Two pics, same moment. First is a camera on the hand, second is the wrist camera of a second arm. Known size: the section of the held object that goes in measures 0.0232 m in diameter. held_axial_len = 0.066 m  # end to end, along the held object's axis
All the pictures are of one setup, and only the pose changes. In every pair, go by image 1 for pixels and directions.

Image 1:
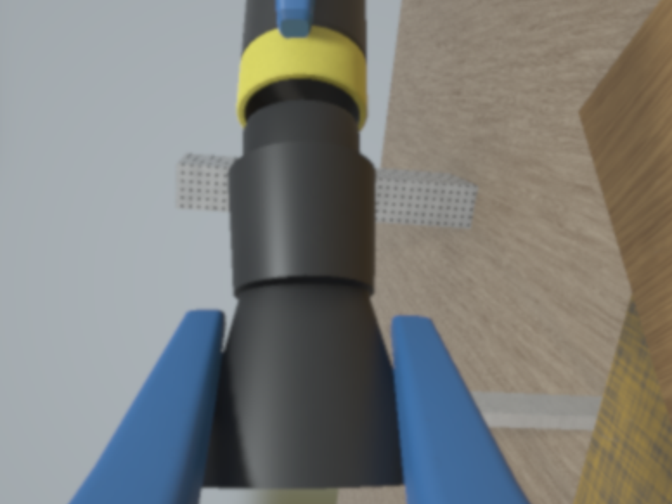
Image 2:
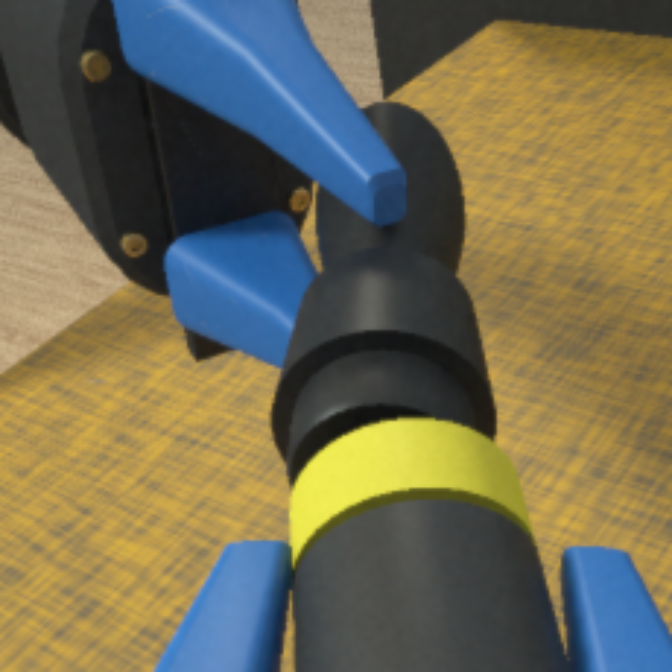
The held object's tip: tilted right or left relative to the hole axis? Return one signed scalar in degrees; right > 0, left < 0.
-3

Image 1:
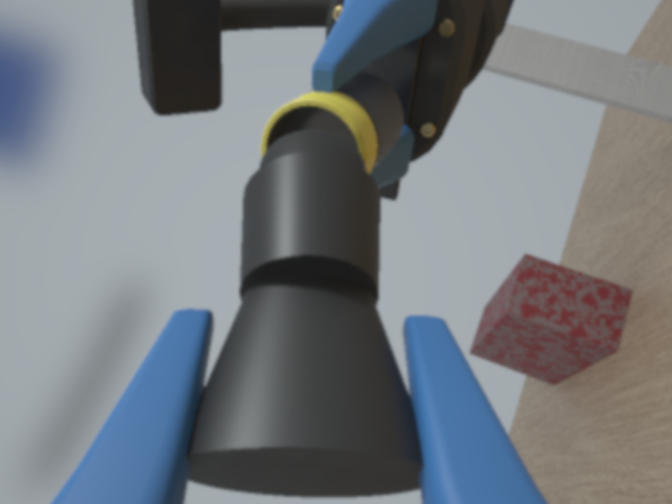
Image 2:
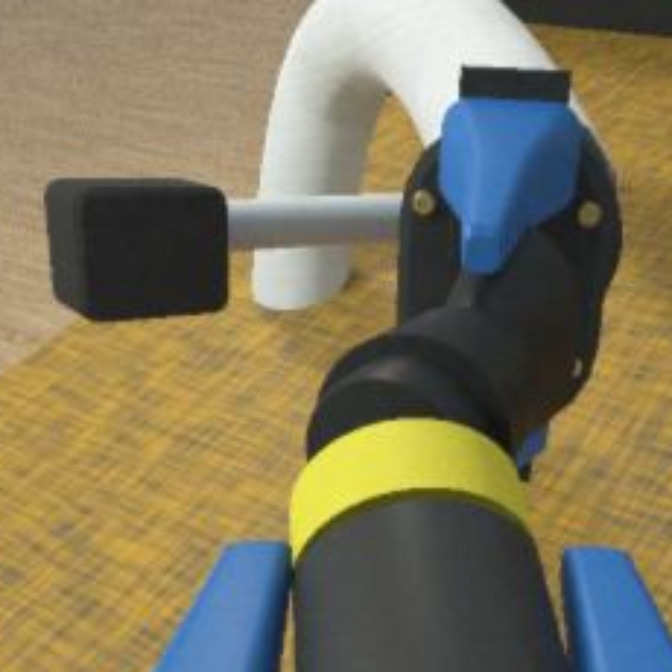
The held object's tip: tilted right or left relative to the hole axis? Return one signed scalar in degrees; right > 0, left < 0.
-16

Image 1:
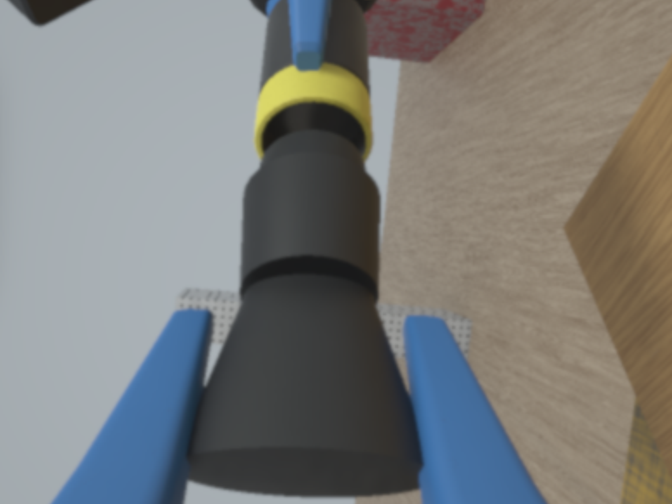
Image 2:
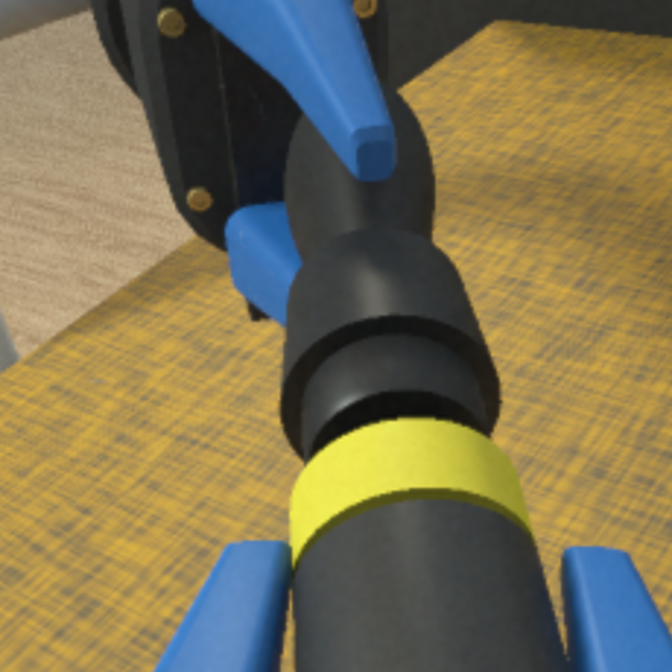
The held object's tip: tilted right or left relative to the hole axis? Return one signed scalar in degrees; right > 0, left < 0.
0

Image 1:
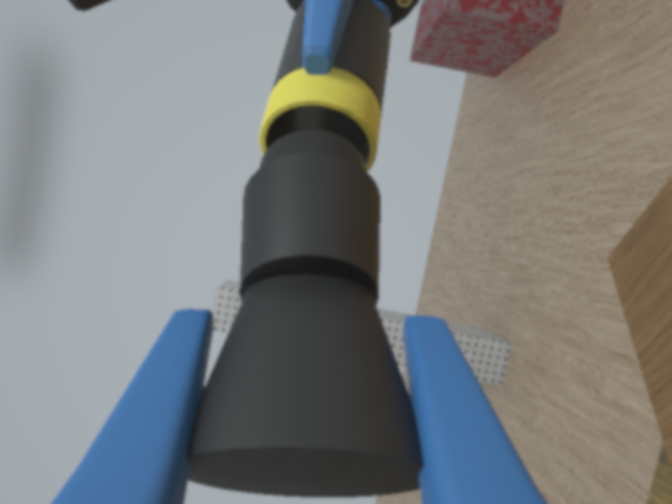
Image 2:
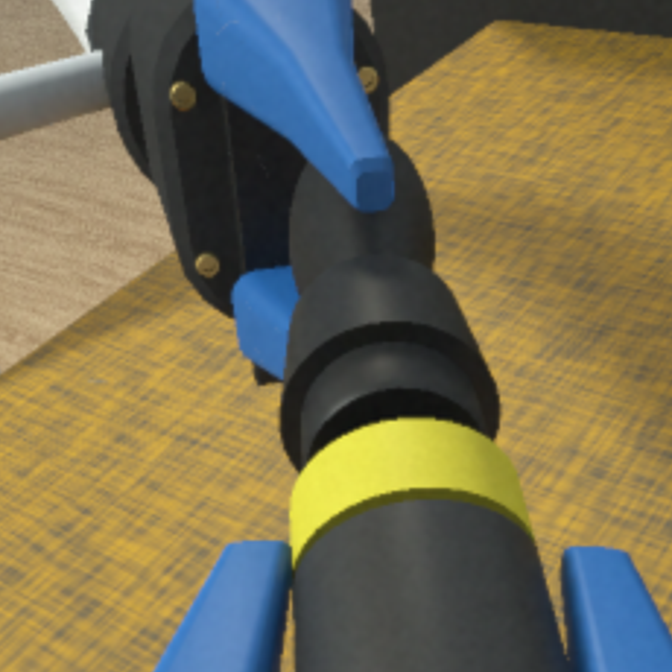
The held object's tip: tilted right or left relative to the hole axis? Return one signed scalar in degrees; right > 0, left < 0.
-7

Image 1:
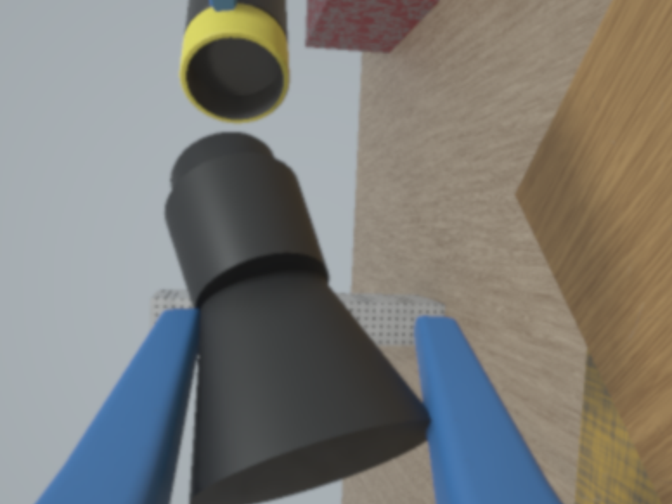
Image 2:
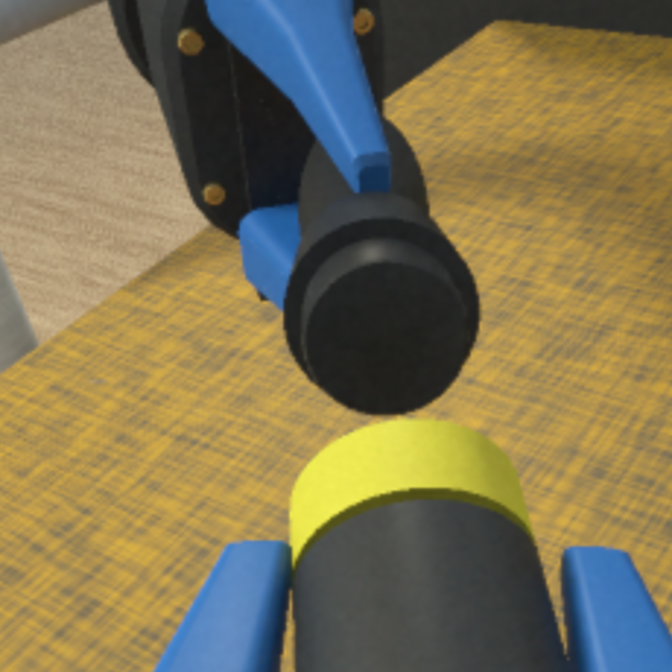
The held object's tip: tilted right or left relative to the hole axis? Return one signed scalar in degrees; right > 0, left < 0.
-15

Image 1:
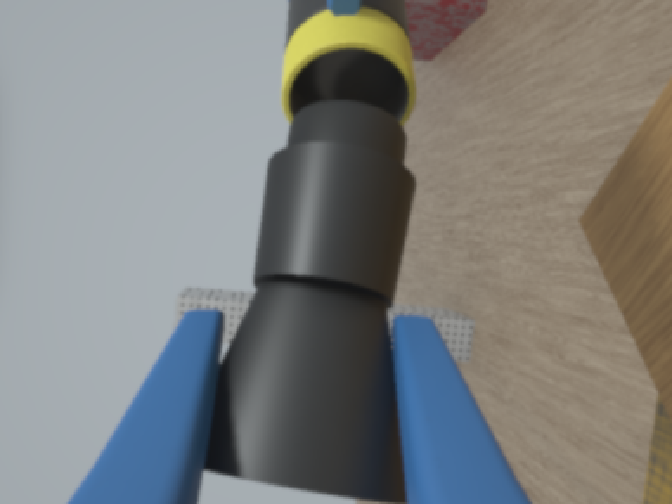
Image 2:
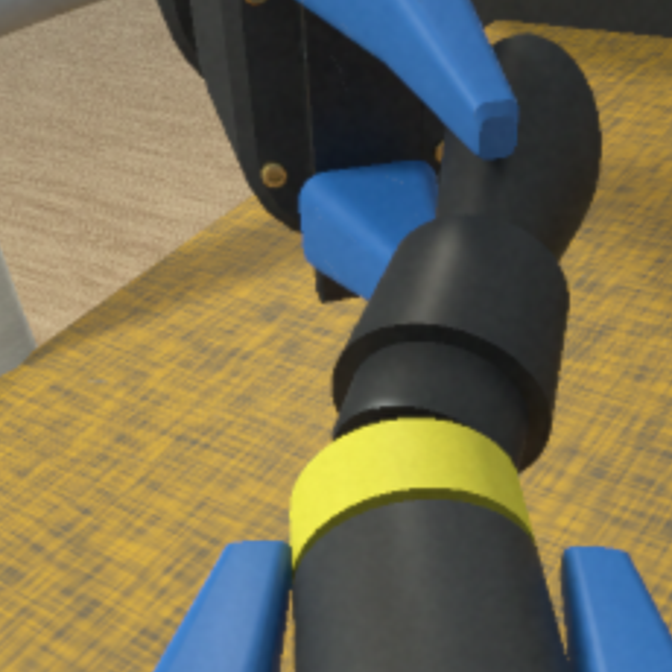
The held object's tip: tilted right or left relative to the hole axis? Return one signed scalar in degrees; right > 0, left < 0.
+9
